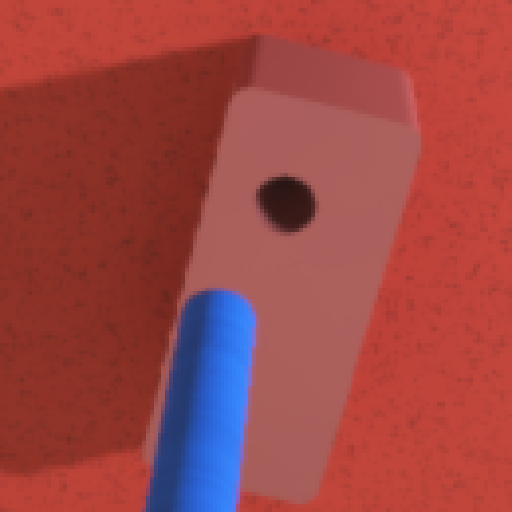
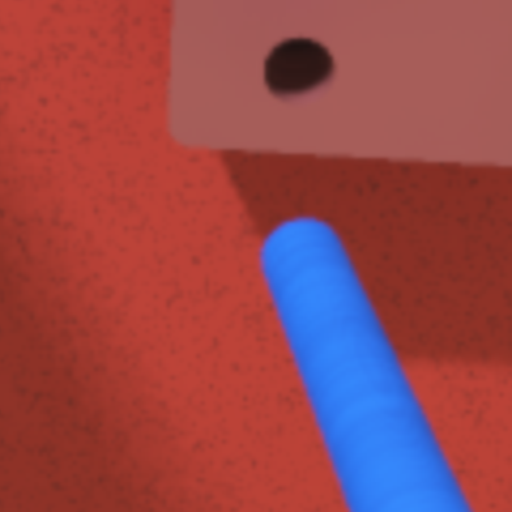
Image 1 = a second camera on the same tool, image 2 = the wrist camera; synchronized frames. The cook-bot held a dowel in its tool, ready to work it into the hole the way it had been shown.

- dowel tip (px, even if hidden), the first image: (218, 317)
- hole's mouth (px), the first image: (285, 205)
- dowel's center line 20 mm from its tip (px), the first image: (203, 417)
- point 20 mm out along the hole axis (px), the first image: (280, 259)
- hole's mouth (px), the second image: (299, 71)
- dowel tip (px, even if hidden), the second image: (301, 255)
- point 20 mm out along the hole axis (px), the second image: (305, 122)
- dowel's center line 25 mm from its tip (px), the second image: (343, 356)
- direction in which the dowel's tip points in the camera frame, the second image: [-0.20, -0.44, 0.88]
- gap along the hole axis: 43.8 mm
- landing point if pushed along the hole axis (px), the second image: (288, 121)
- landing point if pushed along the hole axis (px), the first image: (239, 188)
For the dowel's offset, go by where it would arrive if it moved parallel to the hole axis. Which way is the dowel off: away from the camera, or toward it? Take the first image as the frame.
toward
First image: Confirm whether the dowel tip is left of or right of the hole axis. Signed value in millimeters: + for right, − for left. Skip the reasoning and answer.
-7.9
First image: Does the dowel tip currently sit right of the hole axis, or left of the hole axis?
left
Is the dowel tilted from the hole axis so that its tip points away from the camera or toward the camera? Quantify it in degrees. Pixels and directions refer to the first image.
8° toward
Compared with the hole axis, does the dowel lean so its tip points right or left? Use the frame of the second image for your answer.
left
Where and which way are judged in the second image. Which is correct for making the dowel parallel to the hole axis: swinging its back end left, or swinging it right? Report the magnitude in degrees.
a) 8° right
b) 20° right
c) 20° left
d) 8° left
d
